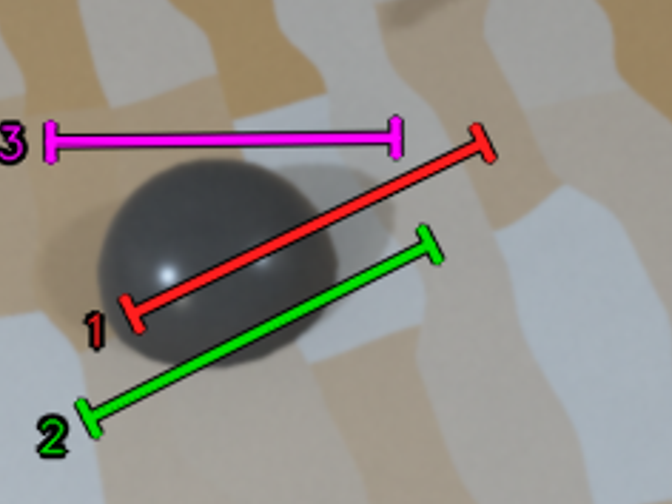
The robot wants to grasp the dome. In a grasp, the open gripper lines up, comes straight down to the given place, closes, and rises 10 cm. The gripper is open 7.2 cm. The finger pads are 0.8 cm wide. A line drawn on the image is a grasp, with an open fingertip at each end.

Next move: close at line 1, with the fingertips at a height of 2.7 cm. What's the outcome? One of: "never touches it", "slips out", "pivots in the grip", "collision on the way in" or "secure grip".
never touches it
